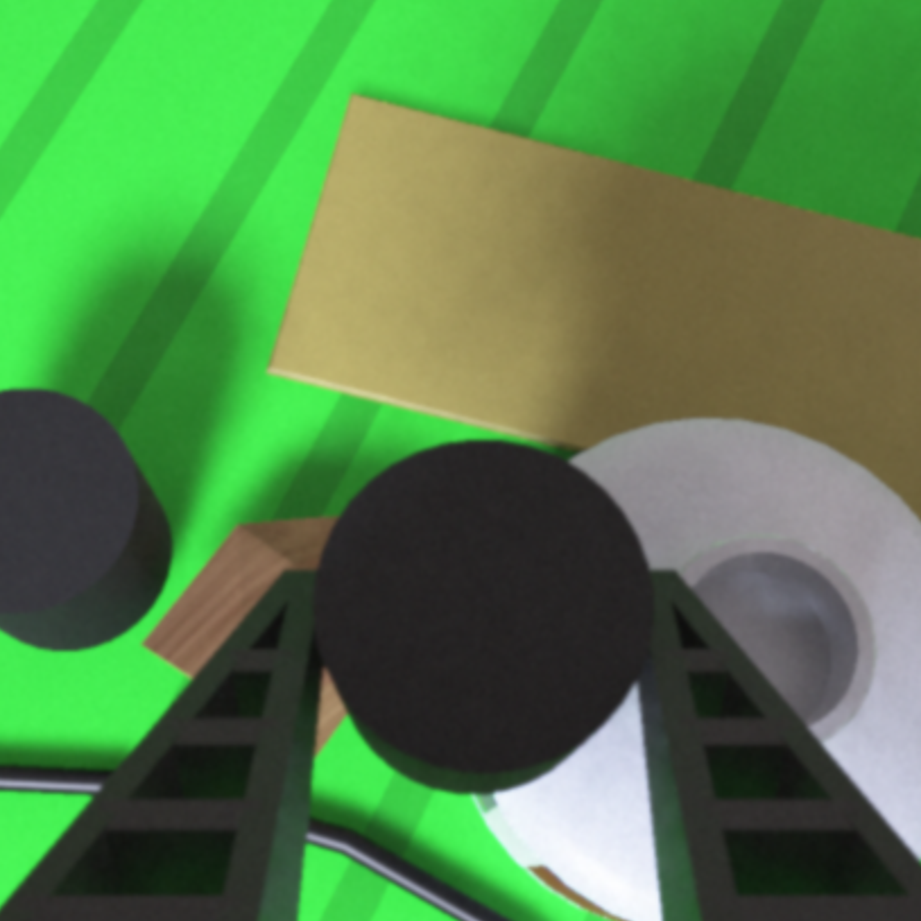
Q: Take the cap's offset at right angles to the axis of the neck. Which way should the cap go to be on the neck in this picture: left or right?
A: right
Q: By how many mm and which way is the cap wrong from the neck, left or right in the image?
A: 34 mm left
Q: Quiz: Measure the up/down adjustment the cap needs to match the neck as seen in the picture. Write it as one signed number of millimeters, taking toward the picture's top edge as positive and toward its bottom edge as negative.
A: +2 mm
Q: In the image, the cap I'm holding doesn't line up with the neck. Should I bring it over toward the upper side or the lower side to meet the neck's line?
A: upper
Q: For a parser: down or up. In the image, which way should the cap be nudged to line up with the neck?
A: up
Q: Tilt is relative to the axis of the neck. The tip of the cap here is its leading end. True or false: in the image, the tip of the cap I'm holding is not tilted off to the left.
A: True
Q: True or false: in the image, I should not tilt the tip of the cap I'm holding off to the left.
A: False
